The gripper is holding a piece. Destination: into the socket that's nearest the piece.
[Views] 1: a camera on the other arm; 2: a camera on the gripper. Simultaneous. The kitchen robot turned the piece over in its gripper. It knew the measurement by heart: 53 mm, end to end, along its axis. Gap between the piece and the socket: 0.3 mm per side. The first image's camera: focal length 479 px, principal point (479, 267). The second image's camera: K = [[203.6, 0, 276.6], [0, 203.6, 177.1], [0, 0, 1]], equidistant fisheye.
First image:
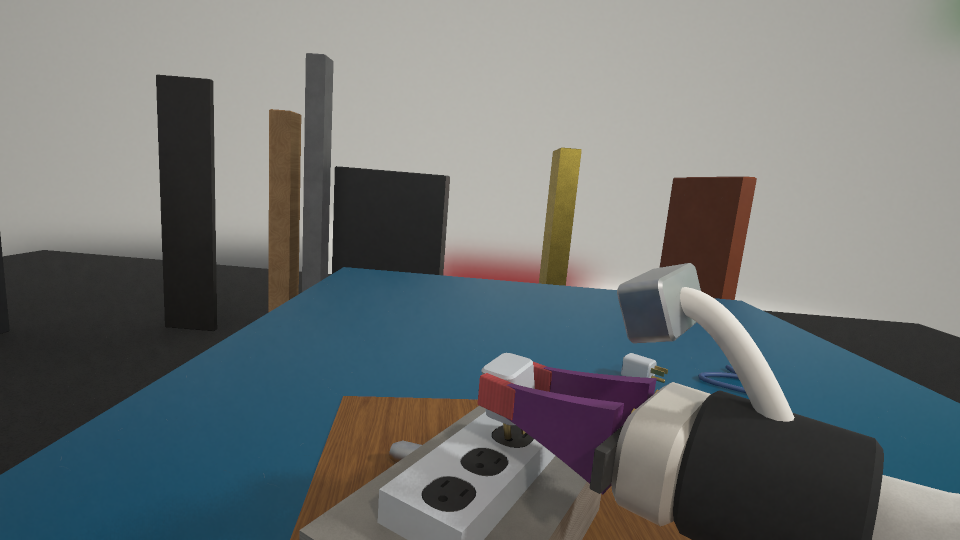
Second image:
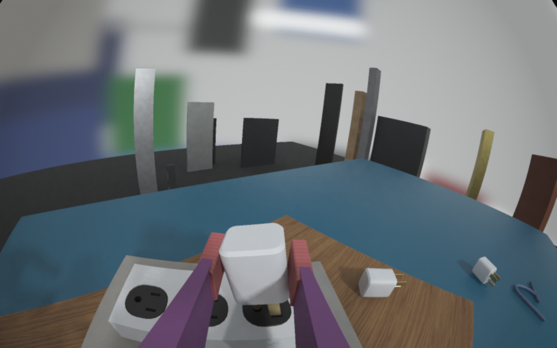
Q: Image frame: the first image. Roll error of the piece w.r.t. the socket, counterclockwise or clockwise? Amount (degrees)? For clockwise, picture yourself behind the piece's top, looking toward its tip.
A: clockwise, 8°

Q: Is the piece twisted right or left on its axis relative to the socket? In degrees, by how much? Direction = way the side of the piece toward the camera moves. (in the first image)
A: left, 8°

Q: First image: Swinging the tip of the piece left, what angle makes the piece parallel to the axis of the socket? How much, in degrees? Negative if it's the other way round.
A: 9

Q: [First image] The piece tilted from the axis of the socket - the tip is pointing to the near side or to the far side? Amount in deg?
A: far side, 8°

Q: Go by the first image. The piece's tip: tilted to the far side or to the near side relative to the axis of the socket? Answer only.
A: far side

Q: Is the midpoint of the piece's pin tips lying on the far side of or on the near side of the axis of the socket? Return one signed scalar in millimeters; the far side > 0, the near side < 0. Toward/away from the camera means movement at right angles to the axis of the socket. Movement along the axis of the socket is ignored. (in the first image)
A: 0

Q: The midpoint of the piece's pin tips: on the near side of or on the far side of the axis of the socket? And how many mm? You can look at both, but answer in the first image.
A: 0 mm
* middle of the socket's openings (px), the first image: (512, 435)
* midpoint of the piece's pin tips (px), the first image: (513, 433)
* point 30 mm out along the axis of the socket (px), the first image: (517, 394)
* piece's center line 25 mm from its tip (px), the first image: (510, 401)
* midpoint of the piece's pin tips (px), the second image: (266, 306)
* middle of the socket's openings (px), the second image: (266, 308)
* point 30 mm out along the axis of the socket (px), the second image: (270, 276)
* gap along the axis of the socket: 2 mm
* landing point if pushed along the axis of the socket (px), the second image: (266, 308)
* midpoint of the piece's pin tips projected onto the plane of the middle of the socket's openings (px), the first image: (512, 435)

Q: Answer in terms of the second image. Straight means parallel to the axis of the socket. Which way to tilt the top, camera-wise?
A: Toward the camera.

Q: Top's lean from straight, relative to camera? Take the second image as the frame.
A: 3° away from the camera.
